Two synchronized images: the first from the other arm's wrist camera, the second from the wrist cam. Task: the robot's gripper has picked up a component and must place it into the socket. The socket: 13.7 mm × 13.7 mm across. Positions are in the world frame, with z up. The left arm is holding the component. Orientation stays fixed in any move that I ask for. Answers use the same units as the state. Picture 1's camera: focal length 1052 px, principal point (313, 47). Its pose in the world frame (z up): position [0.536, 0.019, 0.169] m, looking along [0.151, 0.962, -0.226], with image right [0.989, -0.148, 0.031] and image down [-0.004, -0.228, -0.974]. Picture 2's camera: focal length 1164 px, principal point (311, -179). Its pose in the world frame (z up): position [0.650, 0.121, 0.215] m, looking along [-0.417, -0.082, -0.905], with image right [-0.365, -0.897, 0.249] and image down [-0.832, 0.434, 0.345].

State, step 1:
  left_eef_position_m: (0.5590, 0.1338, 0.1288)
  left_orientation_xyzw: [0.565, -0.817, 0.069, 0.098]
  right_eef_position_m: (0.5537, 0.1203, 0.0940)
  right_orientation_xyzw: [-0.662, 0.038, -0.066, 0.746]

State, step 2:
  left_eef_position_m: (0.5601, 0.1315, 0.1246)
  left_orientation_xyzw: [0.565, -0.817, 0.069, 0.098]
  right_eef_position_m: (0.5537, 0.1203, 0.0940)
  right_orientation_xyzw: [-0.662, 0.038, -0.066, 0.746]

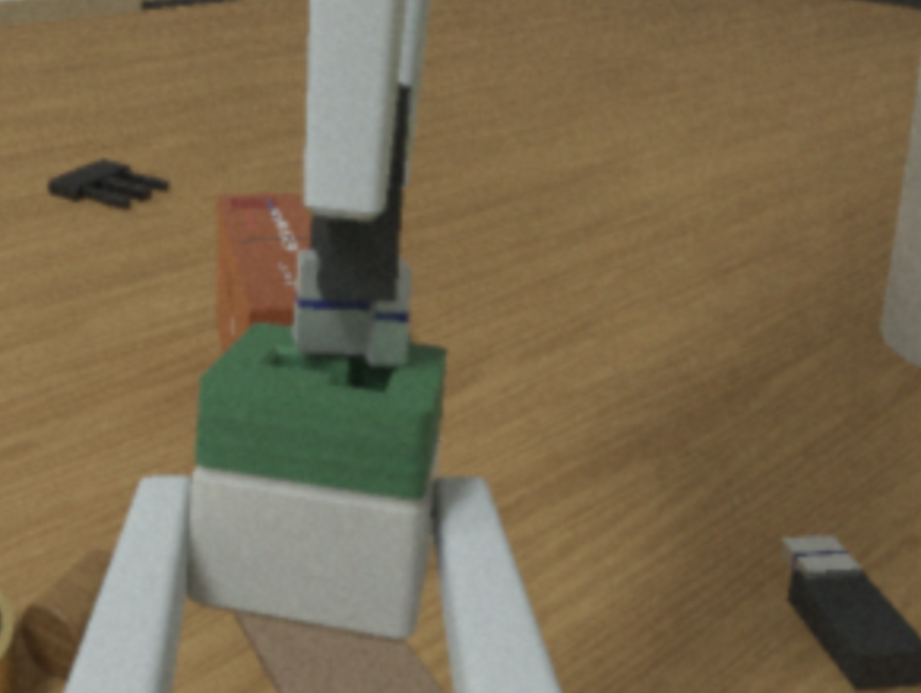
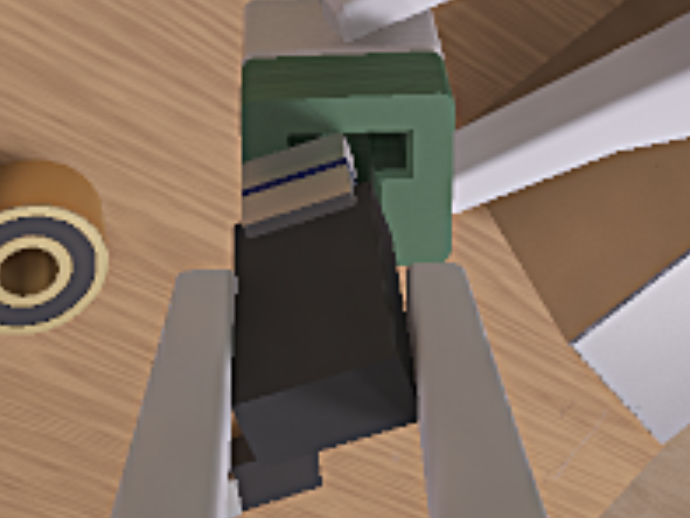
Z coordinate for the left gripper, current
0.1246 m
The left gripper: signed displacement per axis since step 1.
(0.0011, -0.0023, -0.0042)
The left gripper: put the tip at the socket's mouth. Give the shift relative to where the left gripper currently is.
(-0.0023, -0.0041, 0.0005)
